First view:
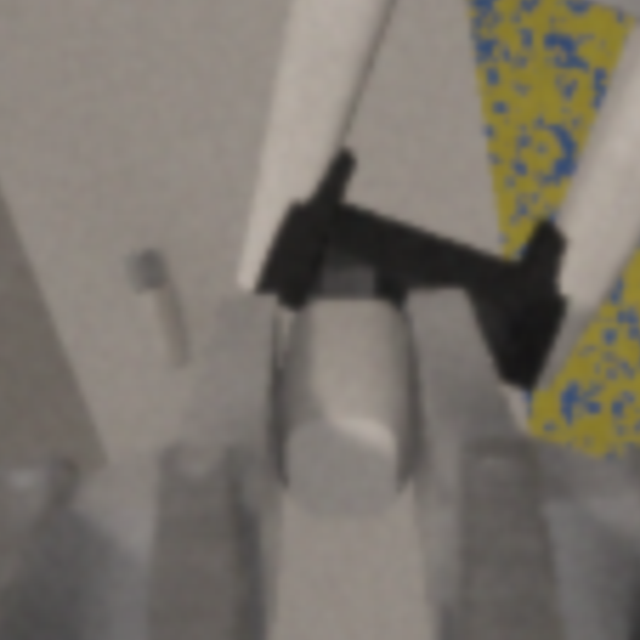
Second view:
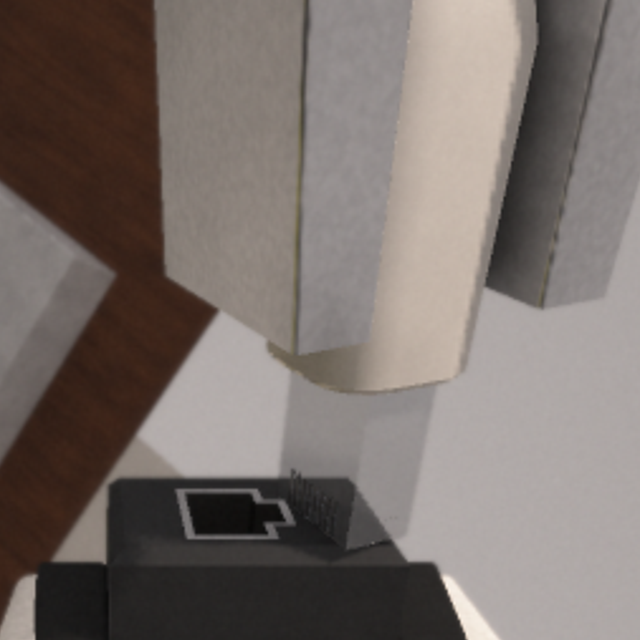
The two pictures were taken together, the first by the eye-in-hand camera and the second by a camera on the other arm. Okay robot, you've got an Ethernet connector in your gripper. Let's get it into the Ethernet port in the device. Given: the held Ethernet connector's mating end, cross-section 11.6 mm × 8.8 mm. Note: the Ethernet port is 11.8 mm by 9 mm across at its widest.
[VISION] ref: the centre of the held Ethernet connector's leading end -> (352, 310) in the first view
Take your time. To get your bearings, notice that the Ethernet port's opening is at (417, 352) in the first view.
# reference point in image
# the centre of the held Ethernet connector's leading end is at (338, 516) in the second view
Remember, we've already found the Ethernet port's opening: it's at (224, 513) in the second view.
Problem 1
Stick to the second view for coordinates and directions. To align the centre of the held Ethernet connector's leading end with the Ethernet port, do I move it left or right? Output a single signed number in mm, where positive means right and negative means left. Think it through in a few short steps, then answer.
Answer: Tip at (338, 516), Ethernet port at (224, 513)
Gap along the axis ≈ 0.9 mm
Pushed straight in, it lands at (337, 525)
Its miss has a component of 114.1 px right
Scale that way ≈ 10.59 px/mm
Offset = 114.1 / 10.59 = 10.8 mm
So: -10.8

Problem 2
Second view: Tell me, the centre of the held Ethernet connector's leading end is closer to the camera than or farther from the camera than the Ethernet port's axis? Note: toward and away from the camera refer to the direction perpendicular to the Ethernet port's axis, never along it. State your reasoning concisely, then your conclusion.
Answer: The second view: tip at (338, 516), Ethernet port at (224, 513)
The first view: tip at (352, 310), Ethernet port at (417, 352)
Let g be the gap along the axis, d the offset away from the second view's camera, and s the offset to the right in the second view
s ≈ 10.8 mm
In the second view it looks 0.2 mm out along the axis: 0.94 g + 0.35 d - 0.02 s = 0.2
In the first view it looks -5.1 mm out along the axis: 0.49 g + 0.76 d - 0.43 s = -5.1
Solving: g = 0.9 mm, d = -1.2 mm
So: Closer

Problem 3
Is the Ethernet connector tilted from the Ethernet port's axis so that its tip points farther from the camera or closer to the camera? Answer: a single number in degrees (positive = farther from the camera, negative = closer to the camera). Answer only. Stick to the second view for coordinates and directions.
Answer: 7

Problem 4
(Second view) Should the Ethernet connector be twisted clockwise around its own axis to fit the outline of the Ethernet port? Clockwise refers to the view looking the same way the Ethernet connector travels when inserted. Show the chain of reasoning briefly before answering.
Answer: Across its tip, its midline runs from (298, 525) to (377, 508)
Matched to the Ethernet port, that would run from (292, 516) to (385, 516)
So it's rolled about 23° counterclockwise
So: Yes

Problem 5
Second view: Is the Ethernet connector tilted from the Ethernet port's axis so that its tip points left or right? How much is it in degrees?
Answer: 1° left
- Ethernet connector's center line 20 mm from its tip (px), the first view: (348, 371)
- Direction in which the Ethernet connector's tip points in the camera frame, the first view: [0.07, -0.39, 0.92]
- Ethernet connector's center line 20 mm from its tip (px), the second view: (372, 303)
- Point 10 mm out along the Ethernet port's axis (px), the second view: (231, 411)
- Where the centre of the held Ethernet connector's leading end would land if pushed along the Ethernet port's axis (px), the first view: (352, 306)

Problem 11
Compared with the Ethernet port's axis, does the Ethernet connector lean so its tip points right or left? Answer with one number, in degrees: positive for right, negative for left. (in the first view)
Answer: -2

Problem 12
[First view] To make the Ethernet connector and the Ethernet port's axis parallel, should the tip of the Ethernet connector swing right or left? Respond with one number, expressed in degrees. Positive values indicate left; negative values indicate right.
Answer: -2

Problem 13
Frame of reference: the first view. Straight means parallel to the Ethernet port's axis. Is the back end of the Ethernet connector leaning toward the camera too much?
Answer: Yes
